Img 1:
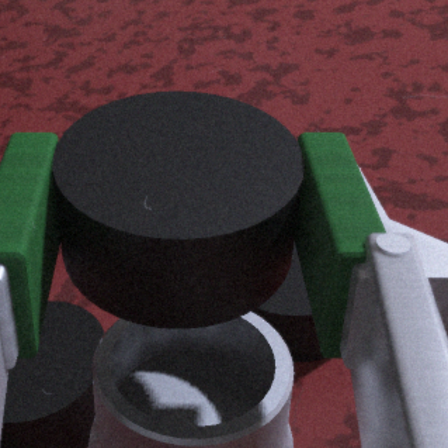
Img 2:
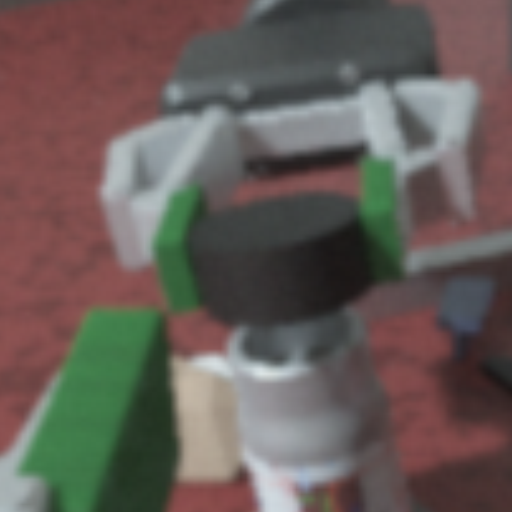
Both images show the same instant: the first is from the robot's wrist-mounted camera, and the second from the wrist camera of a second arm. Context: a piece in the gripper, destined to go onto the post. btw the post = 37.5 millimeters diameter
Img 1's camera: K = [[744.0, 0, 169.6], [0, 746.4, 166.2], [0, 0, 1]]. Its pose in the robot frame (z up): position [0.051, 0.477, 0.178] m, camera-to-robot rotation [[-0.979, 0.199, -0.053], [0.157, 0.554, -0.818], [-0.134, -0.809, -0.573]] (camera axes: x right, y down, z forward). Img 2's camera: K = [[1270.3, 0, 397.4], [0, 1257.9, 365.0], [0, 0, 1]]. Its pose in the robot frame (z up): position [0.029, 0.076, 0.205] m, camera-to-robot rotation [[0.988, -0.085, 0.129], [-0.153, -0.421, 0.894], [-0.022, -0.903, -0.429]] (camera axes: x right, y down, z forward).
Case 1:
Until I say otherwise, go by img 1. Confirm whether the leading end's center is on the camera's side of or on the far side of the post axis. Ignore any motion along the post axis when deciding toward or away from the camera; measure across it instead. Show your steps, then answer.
Img 1: leading end at (177,242), post at (192,359)
Img 2: leading end at (290,294), post at (296,335)
Let g be the gap along the axis, d the offset away from img 1's camera, and s the offset to the right in img 1
s ≈ -3.2 mm
In img 1 it looks 21.2 mm out along the axis: 0.71 g + 0.71 d + 0.01 s = 21.2
In img 2 it looks 10.3 mm out along the axis: 0.89 g - 0.46 d + 0.09 s = 10.3
Solving: g = 18.0 mm, d = 11.9 mm
Answer: far side
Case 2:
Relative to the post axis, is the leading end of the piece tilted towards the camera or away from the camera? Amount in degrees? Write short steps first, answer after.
Leading end at (177,242)
20 mm back along its center line: (178,155)
If it were straight, that would be at (177,148)
The difference has a component of 5.9 px towards the camera
At about 2.84 px/mm, that's 5.9 / 2.84 = 2.1 mm
Its back end leans asin(2.1 / 20) = 6° that way, so its leading end points away from the camera
Answer: 6 deg away
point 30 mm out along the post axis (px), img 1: (195,227)
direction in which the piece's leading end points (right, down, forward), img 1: [0.00, 0.81, 0.59]
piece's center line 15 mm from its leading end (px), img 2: (278,238)
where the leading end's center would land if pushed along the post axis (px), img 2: (304,356)
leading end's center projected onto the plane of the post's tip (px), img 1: (176,315)
